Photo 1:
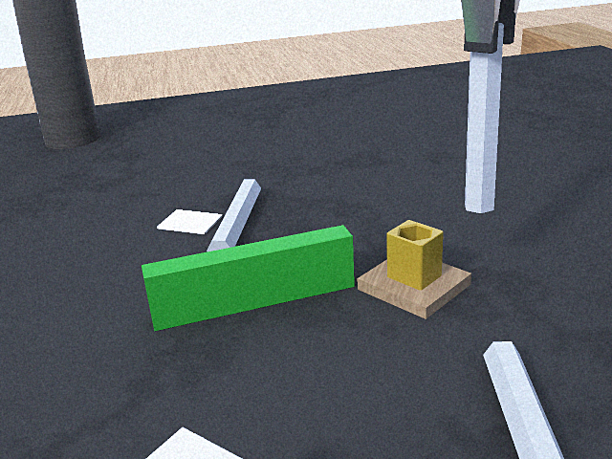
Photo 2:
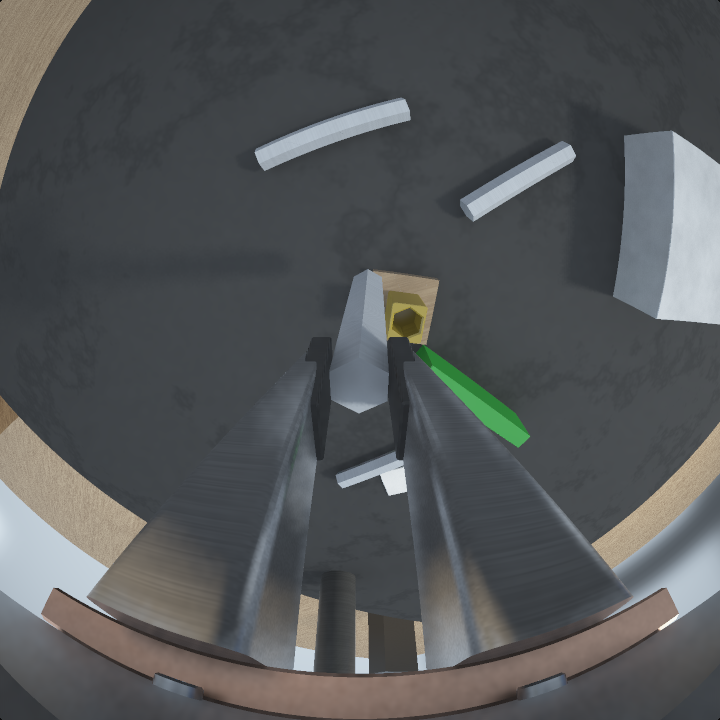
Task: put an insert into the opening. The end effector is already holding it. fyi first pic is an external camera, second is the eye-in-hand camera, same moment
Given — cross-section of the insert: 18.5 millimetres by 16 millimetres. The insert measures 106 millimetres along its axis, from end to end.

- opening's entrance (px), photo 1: (415, 232)
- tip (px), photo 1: (479, 207)
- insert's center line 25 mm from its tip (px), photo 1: (480, 167)
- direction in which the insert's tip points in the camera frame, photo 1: [0.06, 0.91, 0.40]
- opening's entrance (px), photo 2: (407, 323)
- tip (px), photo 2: (367, 284)
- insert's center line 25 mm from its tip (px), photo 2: (366, 297)
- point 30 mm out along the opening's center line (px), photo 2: (414, 342)
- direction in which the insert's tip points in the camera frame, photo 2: [0.05, -0.48, 0.87]
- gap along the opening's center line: 1.25 cm
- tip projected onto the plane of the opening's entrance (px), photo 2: (367, 280)
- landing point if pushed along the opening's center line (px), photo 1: (478, 225)

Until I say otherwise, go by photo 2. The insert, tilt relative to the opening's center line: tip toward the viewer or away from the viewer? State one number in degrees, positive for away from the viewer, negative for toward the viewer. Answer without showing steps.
-1

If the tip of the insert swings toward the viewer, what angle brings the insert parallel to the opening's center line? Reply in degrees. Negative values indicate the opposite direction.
-1

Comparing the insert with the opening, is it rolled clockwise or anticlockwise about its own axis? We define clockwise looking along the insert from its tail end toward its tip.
anticlockwise

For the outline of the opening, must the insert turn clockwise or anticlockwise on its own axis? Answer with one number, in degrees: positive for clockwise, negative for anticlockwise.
7

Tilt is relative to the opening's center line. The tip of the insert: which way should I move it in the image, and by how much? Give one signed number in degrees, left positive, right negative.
3°

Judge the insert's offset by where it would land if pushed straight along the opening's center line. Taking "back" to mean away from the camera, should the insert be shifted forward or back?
back
